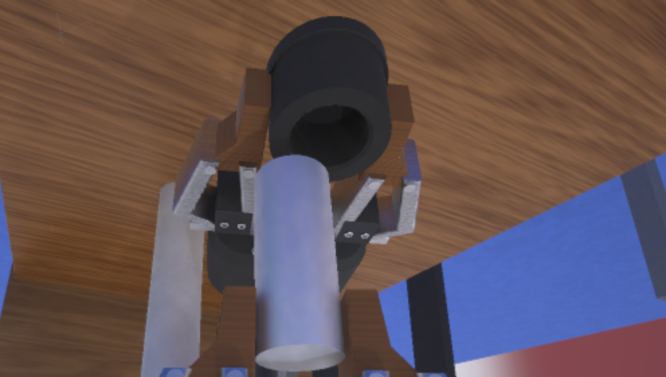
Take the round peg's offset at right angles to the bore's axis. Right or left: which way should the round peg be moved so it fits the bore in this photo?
right
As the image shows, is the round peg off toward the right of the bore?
No
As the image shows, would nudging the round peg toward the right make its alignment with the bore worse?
No
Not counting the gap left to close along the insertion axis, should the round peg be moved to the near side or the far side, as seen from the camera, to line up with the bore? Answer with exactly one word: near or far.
near
